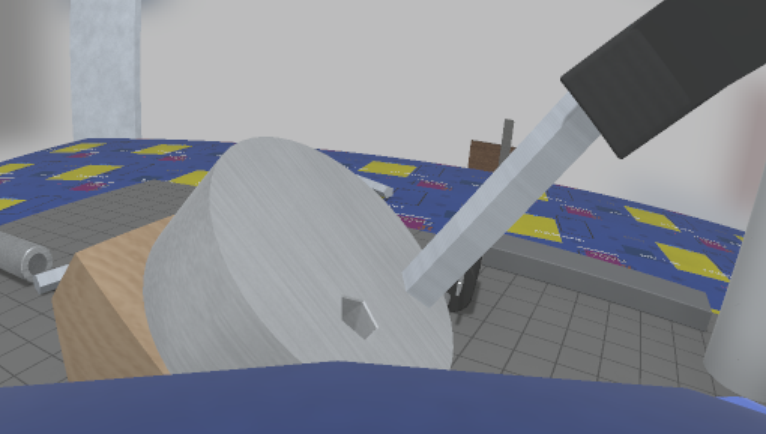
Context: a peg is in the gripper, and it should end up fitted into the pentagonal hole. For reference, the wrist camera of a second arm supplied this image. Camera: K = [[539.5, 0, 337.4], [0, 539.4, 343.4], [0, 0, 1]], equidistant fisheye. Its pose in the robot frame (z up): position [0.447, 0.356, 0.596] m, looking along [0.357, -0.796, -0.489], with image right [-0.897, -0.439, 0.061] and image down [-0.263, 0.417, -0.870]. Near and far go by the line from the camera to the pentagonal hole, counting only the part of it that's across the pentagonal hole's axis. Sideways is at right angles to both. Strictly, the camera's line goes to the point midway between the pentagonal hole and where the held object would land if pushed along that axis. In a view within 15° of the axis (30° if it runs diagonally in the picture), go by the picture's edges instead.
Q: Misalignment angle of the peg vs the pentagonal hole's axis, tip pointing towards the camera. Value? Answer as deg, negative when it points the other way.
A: -0.9
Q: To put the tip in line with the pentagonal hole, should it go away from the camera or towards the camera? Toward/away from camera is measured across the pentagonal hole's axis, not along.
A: away
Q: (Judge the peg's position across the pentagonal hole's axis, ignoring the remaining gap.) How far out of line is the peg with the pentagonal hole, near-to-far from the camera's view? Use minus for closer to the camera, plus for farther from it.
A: -2.7 mm
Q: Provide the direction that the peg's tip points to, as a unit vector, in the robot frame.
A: [0.54, 0.00, -0.84]
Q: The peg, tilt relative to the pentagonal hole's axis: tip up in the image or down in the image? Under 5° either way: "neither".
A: down
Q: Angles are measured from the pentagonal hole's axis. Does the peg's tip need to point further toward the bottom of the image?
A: No
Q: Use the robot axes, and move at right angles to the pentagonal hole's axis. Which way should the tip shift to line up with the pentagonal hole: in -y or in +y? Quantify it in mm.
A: -y, 3.0 mm
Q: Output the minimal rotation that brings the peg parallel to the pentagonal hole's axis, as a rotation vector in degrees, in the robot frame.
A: [0, -10, 0]
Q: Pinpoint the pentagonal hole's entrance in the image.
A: (358, 316)
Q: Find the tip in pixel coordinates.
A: (419, 289)
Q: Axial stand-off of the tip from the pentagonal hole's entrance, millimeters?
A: 19.7 mm
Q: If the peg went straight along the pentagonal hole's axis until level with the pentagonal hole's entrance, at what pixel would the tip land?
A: (360, 330)
